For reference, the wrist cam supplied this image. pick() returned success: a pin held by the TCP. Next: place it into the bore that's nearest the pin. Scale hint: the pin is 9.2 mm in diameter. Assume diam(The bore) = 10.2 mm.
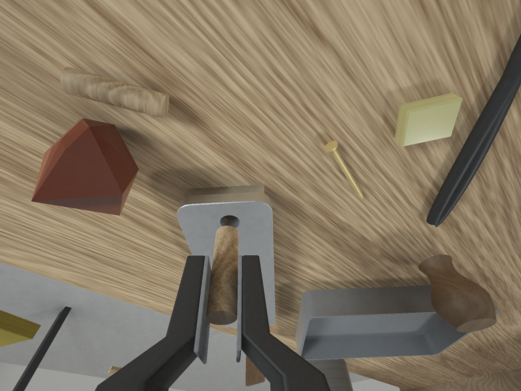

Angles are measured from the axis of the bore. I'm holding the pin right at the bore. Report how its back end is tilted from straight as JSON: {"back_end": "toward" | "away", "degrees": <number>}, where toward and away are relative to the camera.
{"back_end": "toward", "degrees": 3}

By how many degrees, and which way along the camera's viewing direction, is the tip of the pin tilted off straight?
3° away from the camera

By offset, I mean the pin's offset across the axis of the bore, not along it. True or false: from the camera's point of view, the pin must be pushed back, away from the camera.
True

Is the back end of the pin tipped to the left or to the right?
right

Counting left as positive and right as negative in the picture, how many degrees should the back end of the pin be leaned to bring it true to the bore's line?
2°

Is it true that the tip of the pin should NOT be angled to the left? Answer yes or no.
yes
